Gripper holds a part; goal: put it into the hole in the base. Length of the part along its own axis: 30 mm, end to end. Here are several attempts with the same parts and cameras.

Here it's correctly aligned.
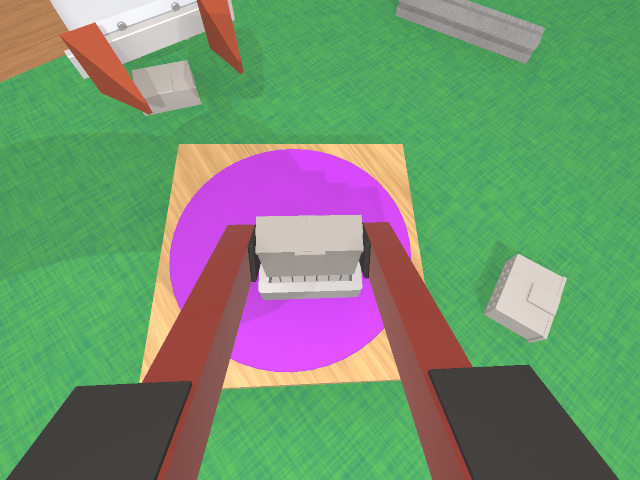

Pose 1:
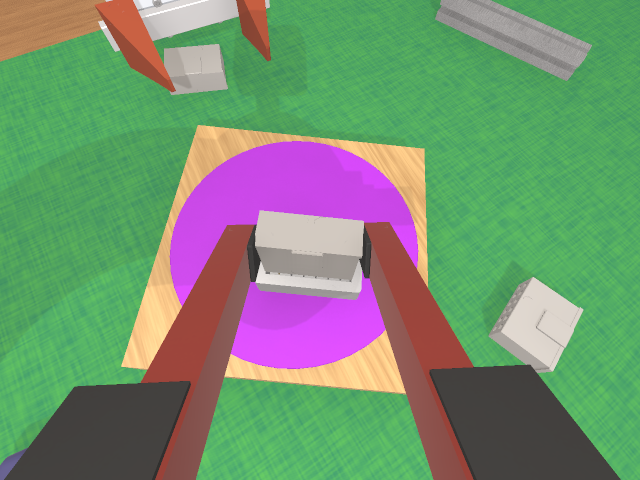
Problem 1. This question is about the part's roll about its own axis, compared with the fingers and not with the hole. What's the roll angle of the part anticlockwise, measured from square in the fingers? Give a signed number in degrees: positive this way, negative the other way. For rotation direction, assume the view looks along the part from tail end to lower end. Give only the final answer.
-8
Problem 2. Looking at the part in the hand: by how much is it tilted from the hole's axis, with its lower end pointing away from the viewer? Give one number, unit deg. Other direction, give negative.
0
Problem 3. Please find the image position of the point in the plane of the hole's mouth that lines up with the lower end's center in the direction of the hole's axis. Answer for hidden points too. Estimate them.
(310, 262)

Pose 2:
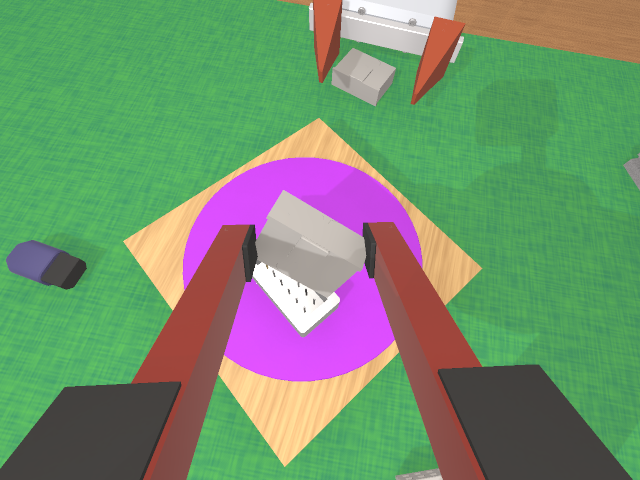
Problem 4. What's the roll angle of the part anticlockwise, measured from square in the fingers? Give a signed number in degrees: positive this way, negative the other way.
-22
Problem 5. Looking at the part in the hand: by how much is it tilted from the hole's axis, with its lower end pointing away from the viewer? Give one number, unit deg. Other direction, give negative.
-5
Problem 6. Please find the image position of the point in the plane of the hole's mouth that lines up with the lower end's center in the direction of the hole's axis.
(295, 273)

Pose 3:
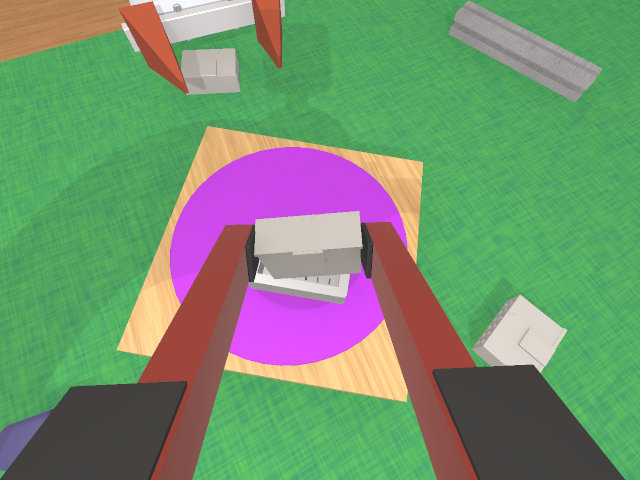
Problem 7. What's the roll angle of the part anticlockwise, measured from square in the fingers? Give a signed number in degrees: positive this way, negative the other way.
0
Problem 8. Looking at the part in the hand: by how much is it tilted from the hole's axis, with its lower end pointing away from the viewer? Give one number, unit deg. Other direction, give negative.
-1
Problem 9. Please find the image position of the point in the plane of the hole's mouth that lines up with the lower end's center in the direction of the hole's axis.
(316, 269)
